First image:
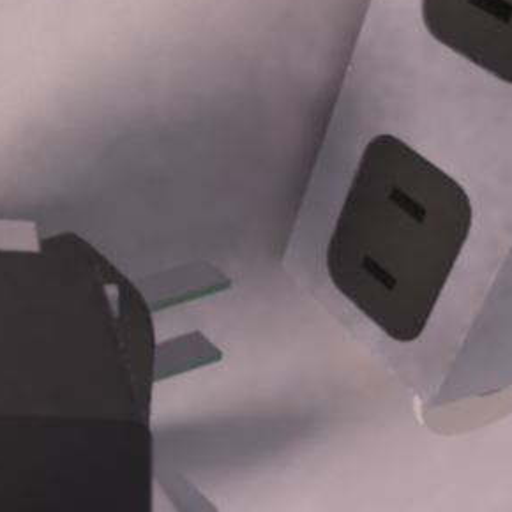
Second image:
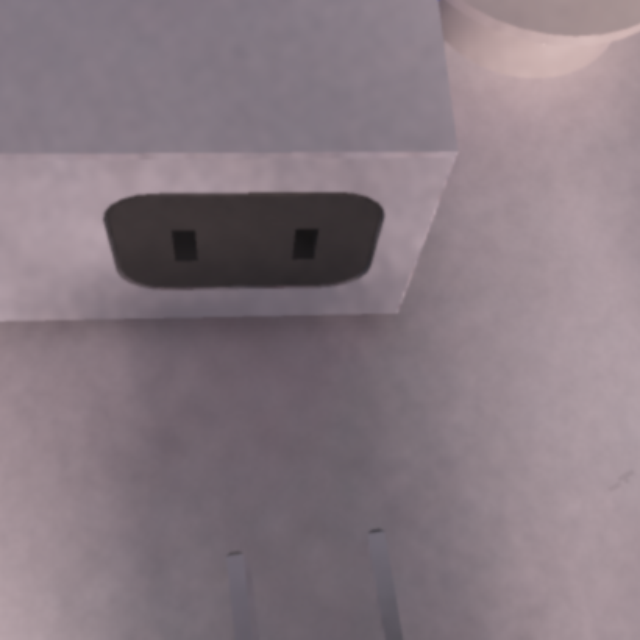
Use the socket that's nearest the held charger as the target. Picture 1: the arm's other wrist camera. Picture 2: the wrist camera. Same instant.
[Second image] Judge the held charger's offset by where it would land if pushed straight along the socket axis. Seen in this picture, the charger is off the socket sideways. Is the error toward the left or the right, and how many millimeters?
Toward the right, 5.1 mm
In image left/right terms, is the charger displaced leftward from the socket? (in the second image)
No
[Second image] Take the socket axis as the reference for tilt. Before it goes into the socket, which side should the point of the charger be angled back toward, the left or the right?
It should be angled back toward the right.
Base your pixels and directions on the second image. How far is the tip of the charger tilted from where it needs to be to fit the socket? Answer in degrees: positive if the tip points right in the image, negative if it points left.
-5°
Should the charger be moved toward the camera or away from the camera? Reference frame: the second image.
away from the camera
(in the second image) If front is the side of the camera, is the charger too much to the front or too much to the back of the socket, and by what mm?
Too much to the front, 0.7 mm.
